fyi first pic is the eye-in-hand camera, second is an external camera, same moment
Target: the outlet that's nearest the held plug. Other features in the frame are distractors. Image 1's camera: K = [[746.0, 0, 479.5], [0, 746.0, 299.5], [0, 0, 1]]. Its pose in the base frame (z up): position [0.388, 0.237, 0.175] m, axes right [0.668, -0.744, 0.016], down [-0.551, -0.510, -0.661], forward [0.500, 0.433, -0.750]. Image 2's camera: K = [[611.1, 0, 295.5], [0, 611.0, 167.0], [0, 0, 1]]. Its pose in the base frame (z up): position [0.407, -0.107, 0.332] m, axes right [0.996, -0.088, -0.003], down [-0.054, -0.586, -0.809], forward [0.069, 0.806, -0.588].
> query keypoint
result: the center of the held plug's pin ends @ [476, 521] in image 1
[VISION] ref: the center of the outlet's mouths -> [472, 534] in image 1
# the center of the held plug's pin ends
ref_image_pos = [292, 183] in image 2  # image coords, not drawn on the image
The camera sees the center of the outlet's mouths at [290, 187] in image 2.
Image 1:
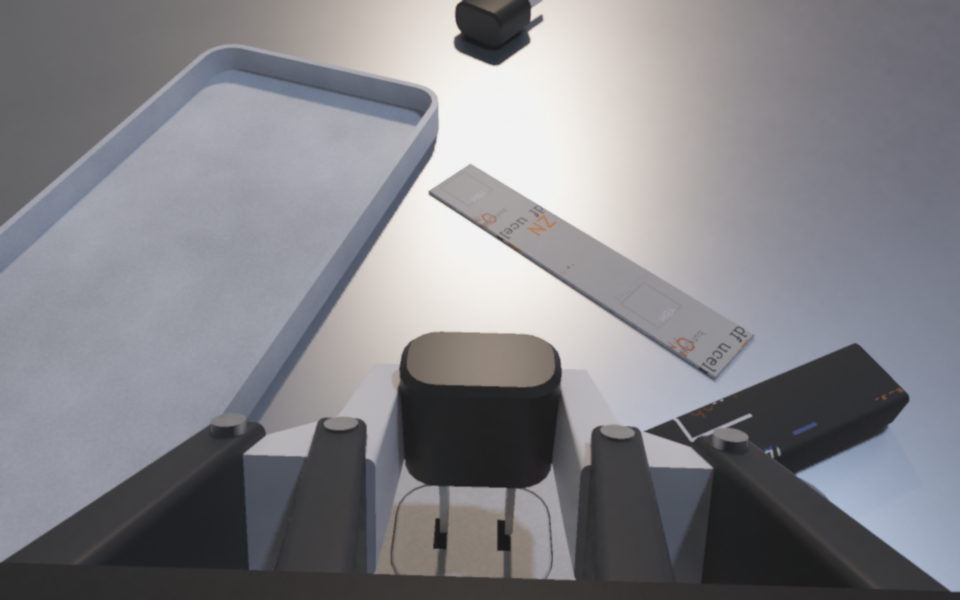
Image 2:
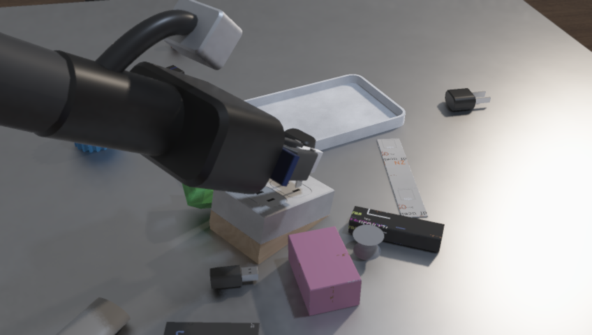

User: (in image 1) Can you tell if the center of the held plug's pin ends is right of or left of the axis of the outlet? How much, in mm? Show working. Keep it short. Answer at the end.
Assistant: Tip at [476, 521], outlet at [472, 534]
Gap along the axis ≈ 3.6 mm
Pushed straight in, it lands at [476, 532]
Its miss has a component of 3.8 px right
Scale that way ≈ 4.95 px/mm
Offset = 3.8 / 4.95 = 0.8 mm
=> right, 0.8 mm

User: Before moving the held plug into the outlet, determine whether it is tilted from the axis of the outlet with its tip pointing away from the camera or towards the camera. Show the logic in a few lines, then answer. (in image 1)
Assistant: If it were straight, the held plug would be seen about 38° from end-on
It's seen about 37° from end-on
Its back end leans 38 - 37 = 1° towards the camera, so its tip points away from the camera
=> away
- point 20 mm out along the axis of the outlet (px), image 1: [474, 466]
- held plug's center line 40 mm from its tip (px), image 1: [480, 372]
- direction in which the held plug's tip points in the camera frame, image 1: [-0.02, 0.80, 0.60]
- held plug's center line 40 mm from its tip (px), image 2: [299, 138]
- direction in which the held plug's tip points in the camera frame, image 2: [-0.14, 0.88, 0.46]
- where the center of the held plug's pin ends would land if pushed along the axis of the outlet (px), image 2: [291, 187]

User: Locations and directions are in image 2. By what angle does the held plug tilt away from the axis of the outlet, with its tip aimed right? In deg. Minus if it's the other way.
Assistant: 1

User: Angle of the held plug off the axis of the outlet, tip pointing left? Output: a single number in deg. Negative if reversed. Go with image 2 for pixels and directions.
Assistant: -1

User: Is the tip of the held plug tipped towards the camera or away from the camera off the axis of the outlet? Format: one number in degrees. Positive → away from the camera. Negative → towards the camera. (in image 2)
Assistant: 1

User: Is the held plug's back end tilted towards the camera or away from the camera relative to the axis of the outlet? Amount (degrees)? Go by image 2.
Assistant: towards, 1°
